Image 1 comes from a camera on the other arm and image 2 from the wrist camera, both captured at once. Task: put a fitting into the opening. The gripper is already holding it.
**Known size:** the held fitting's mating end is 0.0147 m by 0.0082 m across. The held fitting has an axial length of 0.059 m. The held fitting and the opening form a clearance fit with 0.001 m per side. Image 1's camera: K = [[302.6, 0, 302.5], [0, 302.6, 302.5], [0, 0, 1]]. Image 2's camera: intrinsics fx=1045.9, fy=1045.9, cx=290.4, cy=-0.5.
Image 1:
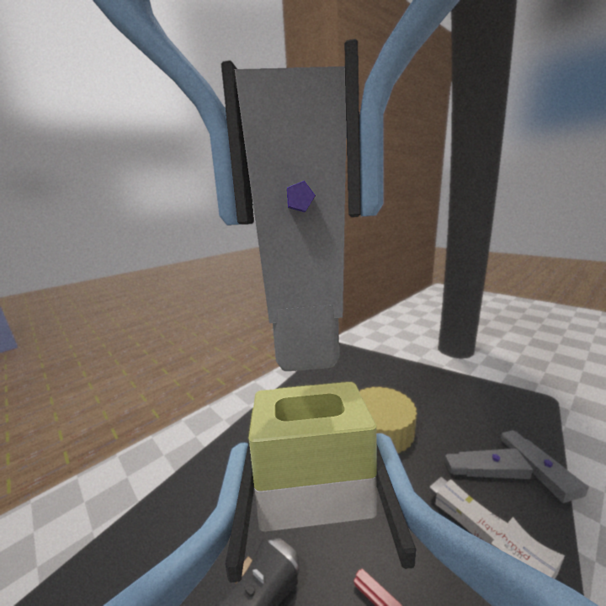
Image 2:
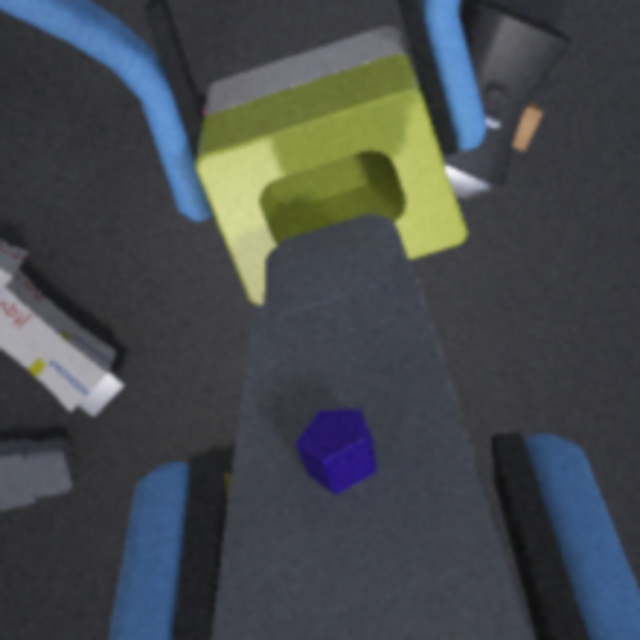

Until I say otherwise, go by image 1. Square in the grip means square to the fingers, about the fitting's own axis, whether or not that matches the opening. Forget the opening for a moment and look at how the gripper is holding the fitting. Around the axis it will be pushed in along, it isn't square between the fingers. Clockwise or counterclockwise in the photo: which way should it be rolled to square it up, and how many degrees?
clockwise, 14 degrees
